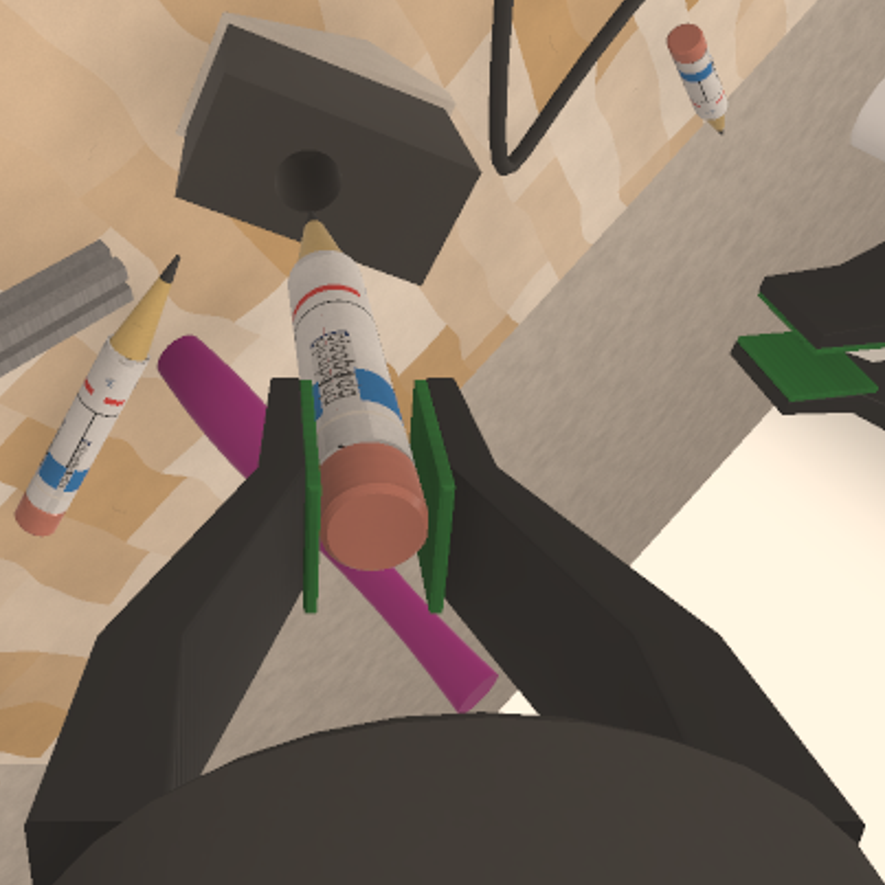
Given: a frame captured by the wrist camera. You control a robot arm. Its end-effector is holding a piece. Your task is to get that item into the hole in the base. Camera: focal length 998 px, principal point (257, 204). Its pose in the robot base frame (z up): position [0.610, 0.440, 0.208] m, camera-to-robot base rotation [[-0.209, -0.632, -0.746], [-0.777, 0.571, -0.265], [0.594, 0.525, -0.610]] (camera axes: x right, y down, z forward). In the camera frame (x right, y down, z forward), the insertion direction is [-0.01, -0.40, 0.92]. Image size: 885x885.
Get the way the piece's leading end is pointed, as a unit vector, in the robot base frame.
[-0.43, -0.44, -0.79]

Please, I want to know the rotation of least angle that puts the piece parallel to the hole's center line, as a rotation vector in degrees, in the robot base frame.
[-1, 0, 1]

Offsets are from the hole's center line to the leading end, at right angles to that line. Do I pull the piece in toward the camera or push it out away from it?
Pull it in toward the camera, 4.5 mm.

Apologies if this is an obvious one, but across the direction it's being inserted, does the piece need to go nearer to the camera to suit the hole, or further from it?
nearer

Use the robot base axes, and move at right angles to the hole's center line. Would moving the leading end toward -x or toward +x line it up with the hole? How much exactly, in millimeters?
+x, 4.0 mm

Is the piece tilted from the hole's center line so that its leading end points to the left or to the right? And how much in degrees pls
Left, 1°

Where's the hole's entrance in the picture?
(308, 181)

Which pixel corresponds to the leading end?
(310, 214)

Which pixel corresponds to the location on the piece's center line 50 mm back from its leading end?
(331, 315)

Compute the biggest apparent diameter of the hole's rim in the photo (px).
67 px

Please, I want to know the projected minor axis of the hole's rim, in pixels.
62 px

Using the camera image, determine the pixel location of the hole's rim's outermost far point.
(312, 212)

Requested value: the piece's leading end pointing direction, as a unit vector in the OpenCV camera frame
[-0.03, -0.39, 0.92]

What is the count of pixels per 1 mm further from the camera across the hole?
3.7

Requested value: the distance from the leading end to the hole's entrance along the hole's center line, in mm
9.7 mm

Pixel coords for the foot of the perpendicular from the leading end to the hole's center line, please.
(310, 196)

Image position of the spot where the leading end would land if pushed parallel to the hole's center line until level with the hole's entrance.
(308, 198)

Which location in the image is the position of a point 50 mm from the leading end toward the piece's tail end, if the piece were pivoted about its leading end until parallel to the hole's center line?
(325, 317)

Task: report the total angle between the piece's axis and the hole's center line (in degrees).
1°
